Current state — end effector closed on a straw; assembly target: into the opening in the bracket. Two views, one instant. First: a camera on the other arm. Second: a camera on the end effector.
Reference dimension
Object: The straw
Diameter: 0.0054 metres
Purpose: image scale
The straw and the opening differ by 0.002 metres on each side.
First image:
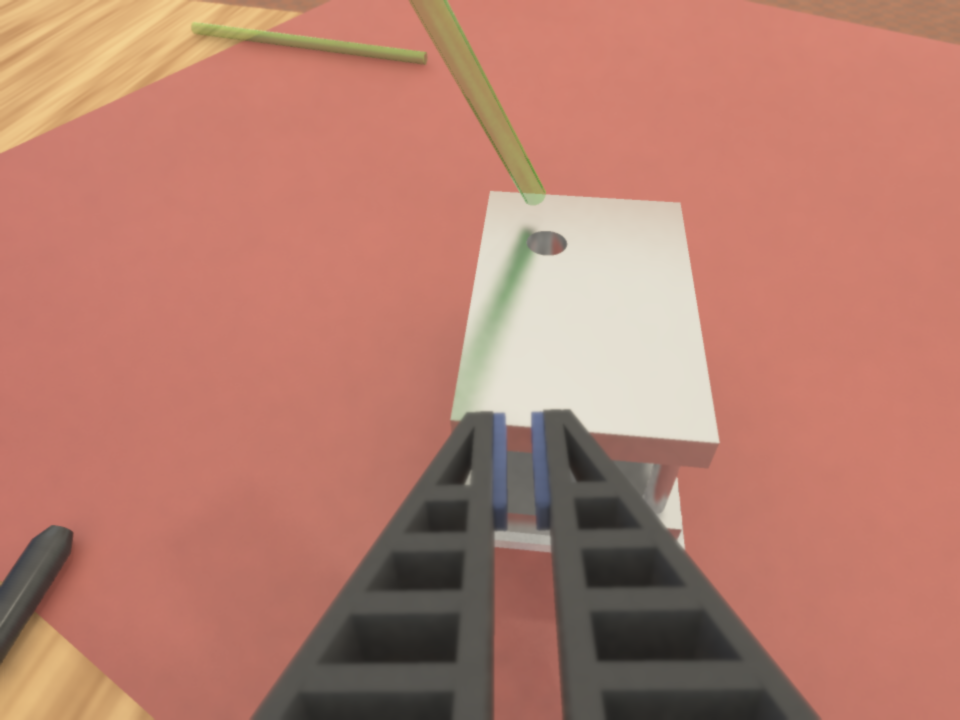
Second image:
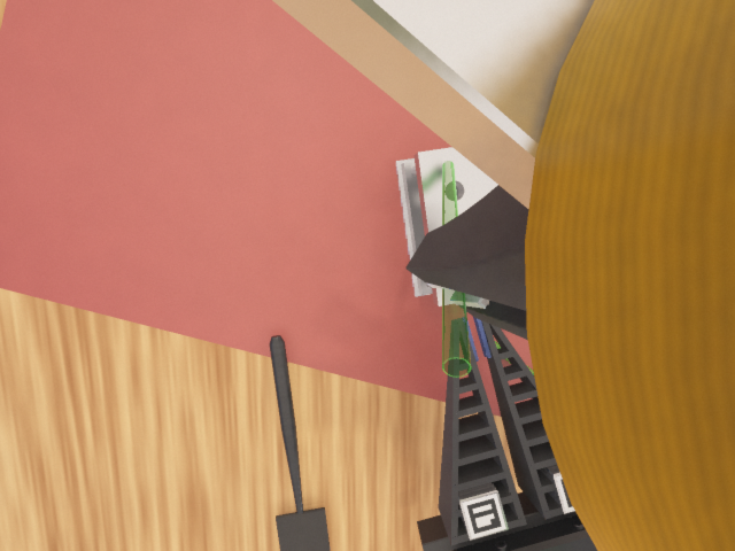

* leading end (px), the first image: [534, 195]
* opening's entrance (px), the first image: [546, 243]
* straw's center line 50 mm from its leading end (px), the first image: [448, 38]
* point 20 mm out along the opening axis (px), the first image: [553, 165]
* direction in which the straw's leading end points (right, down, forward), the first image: [0.37, 0.34, 0.87]
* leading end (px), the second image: [448, 166]
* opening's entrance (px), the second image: [454, 191]
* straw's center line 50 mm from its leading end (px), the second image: [449, 212]
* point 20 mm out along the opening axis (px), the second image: [471, 187]
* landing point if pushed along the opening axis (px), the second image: [444, 168]
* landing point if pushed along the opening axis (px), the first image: [533, 214]
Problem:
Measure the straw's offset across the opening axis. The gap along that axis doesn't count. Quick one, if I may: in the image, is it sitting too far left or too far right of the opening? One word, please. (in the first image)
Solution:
left
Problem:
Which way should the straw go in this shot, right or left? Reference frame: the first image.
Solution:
It should go right.
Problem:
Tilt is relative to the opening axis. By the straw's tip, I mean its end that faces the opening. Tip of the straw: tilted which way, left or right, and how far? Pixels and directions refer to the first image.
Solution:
19.4° to the right
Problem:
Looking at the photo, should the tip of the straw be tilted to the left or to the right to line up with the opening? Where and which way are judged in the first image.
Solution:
To the left.
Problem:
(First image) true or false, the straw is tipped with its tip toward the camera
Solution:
false
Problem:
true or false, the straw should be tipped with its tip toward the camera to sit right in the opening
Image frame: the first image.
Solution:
true
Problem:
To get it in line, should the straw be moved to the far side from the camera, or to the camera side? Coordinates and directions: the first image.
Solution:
To the camera side, 11 mm.
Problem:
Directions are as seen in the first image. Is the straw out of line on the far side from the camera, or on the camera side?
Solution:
On the far side from the camera, 11 mm.
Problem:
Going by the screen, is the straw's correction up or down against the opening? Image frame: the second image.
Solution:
The correction is down on the screen.
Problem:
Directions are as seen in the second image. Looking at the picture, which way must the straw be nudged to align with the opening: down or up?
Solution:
Down
